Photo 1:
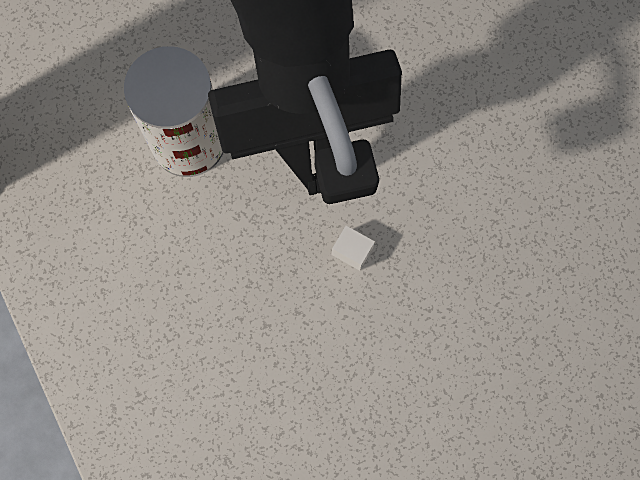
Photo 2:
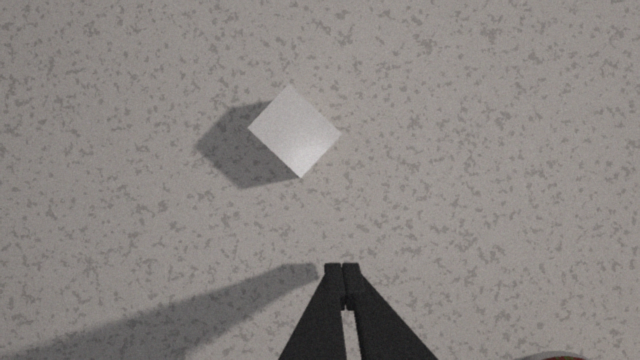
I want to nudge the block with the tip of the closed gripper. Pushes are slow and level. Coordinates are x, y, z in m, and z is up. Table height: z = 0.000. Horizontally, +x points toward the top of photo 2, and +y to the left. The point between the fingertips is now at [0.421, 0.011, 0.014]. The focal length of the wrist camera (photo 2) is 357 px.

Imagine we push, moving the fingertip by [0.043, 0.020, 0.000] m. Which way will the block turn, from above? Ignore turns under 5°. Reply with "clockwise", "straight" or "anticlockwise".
clockwise

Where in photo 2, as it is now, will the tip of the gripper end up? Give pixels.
[294, 166]

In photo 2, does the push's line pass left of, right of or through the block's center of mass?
Left of it
